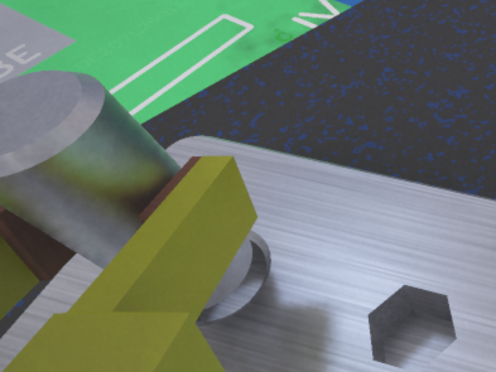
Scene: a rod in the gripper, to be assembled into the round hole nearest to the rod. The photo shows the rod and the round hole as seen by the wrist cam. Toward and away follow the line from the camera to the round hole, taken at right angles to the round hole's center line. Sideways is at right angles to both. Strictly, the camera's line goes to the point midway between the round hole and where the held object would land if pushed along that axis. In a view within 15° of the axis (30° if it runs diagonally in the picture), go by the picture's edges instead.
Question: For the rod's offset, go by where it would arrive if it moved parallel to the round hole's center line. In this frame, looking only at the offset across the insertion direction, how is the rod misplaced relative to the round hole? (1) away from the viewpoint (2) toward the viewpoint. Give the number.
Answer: 2

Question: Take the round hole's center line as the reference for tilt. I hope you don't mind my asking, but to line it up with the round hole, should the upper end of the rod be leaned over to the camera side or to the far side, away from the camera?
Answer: Camera side

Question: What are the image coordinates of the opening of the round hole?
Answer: (214, 273)

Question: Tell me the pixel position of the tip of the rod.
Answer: (208, 270)

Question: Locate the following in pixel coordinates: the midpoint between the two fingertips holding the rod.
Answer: (150, 187)

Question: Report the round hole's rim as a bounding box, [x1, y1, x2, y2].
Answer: [163, 232, 263, 318]

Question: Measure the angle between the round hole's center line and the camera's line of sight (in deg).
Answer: 39.0

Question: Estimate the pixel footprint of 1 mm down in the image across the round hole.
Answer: 5.0

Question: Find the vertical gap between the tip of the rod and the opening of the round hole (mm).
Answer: 6.4

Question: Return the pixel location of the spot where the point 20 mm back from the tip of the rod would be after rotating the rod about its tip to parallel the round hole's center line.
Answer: (153, 220)

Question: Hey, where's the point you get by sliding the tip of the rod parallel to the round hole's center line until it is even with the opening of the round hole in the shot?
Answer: (222, 283)
